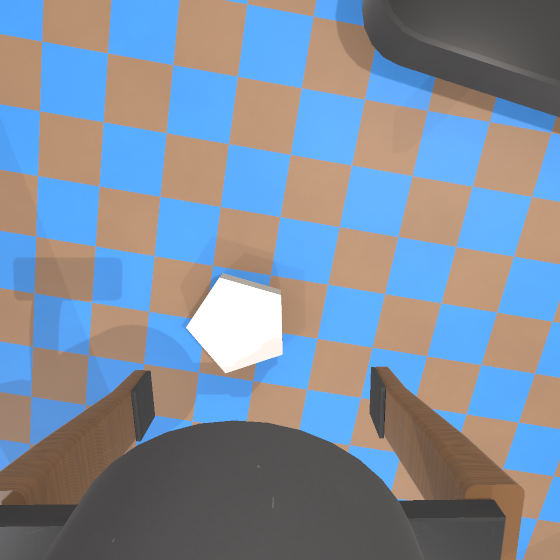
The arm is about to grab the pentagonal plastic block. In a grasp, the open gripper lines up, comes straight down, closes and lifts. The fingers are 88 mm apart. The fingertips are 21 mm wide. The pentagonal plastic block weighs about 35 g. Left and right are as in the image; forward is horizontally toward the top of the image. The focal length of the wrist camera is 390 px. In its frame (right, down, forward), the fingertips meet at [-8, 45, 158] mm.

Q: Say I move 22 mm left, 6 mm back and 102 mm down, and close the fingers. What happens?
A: It's held firmly, and lifts cleanly.

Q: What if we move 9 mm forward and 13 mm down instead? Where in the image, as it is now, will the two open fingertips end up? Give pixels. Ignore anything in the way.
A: [161, 360] and [364, 356]

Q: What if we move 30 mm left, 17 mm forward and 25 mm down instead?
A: [103, 333] and [294, 329]

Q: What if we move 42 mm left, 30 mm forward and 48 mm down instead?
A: [96, 292] and [269, 289]

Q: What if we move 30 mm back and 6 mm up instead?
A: [154, 467] and [369, 464]

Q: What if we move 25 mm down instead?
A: [169, 367] and [358, 364]

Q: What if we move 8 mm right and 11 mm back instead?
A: [174, 416] and [388, 413]

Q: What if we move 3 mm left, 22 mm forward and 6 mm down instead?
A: [146, 336] and [361, 332]
